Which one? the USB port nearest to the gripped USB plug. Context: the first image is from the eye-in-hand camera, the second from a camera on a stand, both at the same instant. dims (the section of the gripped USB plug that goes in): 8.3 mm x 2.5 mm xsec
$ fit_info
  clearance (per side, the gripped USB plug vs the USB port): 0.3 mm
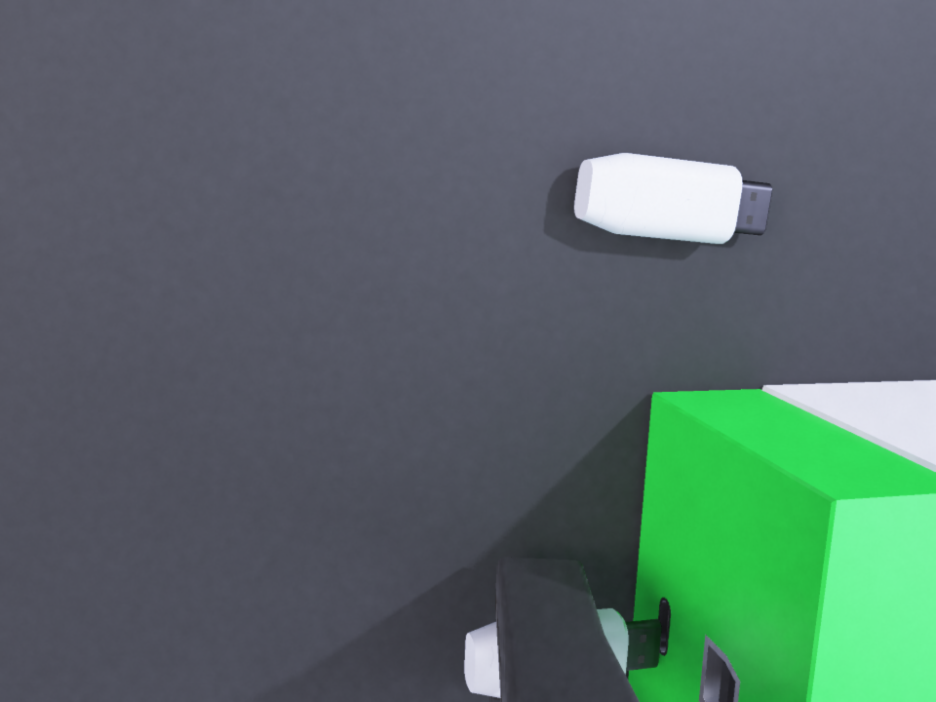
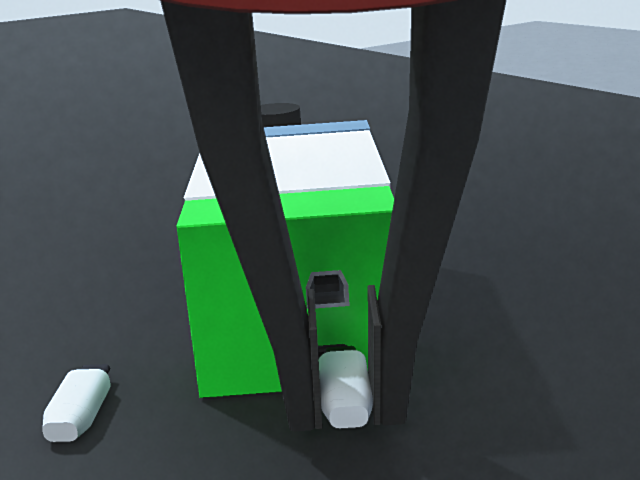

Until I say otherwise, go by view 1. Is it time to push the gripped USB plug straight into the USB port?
Not yet. Move the gripped USB plug 0.002 m up in the image. Then guide it straight in.
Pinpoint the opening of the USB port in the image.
(663, 626)
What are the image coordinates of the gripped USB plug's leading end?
(657, 643)
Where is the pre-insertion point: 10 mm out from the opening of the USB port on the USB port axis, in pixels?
(606, 632)
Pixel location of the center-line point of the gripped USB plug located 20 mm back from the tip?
(540, 655)
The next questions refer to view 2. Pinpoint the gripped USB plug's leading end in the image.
(340, 350)
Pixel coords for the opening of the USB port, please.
(331, 351)
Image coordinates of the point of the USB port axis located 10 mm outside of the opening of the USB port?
(333, 370)
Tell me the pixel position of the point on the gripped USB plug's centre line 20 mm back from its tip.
(345, 390)
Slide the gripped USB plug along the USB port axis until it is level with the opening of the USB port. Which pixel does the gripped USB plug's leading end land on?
(339, 347)
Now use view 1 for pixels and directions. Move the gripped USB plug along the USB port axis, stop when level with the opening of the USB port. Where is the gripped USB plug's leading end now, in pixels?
(665, 642)
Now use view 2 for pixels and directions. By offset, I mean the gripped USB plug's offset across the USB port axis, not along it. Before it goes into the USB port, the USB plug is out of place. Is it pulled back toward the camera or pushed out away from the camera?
Pulled back
